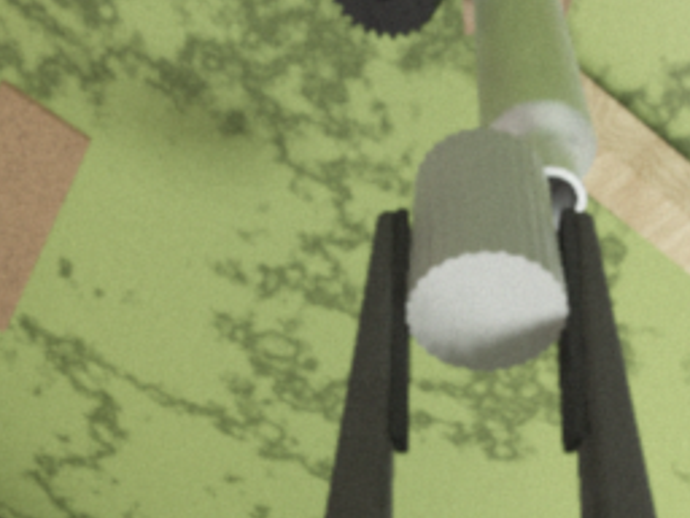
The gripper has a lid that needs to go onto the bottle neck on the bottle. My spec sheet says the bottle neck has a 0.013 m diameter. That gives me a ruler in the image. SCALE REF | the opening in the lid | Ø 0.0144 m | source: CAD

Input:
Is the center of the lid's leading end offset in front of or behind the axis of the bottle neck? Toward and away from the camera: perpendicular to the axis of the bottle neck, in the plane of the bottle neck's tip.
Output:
in front
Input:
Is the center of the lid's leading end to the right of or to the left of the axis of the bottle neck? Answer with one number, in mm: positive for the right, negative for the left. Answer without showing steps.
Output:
-10
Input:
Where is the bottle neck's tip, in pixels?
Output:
[546, 201]
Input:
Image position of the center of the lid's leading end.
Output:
[480, 185]
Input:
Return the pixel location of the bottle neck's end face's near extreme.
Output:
[543, 167]
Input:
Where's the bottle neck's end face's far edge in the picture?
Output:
[548, 233]
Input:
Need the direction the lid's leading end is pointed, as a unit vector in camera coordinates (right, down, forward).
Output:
[0.00, -0.64, 0.76]
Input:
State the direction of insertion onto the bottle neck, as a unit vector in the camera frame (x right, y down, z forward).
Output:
[0.00, -0.64, 0.76]
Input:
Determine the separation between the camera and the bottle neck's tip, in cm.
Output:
13.9 cm
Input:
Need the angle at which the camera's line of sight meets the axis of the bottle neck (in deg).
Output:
35 deg
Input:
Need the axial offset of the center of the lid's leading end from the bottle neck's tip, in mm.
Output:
7 mm
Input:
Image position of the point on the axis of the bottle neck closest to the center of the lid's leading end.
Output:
[550, 227]
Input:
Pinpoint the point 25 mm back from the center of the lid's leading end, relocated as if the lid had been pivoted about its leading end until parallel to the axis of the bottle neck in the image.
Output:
[485, 292]
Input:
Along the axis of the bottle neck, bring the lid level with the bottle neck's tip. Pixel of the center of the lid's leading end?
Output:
[479, 160]
